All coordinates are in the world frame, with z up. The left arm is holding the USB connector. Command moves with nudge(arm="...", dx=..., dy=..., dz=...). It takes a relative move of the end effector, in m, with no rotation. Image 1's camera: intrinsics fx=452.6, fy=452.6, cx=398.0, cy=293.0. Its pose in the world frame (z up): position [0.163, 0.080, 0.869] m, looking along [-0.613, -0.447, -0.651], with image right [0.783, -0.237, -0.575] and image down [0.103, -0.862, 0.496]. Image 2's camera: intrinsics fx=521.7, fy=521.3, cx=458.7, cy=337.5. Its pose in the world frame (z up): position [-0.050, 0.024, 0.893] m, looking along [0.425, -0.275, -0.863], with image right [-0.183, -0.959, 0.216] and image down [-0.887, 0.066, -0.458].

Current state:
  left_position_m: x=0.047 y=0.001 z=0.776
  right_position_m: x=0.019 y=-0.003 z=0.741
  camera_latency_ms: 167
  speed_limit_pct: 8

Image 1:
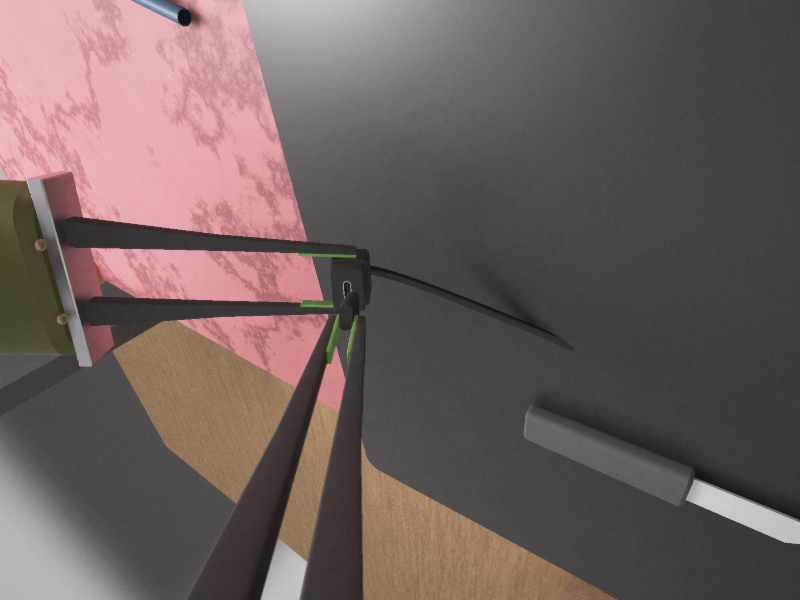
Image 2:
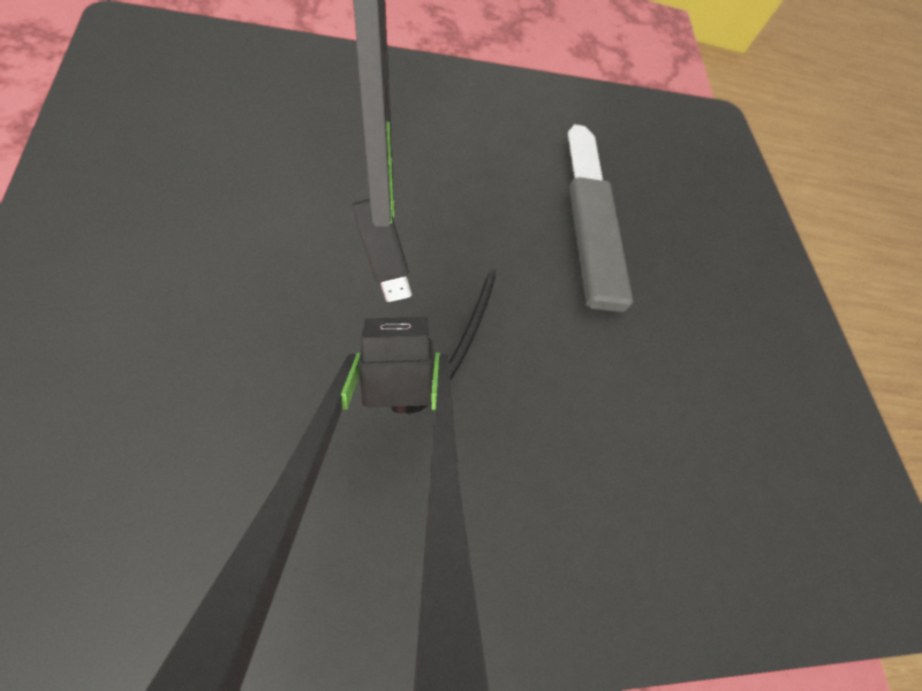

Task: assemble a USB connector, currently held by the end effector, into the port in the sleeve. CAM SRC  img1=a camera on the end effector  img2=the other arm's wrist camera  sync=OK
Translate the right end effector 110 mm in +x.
nudge(arm="right", dx=0.110, dy=0.000, dz=0.000)
